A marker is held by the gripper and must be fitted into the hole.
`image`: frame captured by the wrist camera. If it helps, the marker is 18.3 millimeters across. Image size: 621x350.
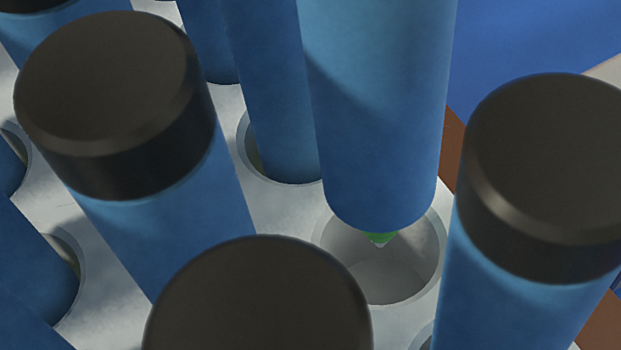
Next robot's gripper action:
It's lined up and straight, so push it straight in.
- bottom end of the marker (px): (380, 243)
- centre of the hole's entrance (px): (379, 244)
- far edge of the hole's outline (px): (378, 191)
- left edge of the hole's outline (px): (318, 245)
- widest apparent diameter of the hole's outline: 122 px
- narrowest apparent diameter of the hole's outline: 109 px
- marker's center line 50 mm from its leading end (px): (377, 72)
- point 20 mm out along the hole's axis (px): (378, 192)
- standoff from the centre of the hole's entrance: 3.5 mm
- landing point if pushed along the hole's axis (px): (380, 251)
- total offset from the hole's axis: 1.5 mm
